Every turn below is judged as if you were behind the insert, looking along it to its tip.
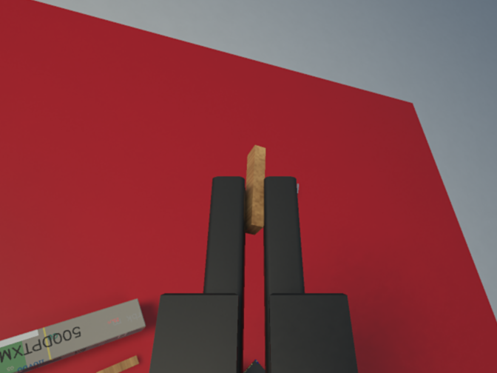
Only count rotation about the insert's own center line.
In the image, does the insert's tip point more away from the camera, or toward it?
Away
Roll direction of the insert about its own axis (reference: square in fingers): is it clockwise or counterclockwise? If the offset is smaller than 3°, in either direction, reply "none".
Clockwise
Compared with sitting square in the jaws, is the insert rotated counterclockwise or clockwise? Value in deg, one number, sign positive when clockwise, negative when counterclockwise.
+24
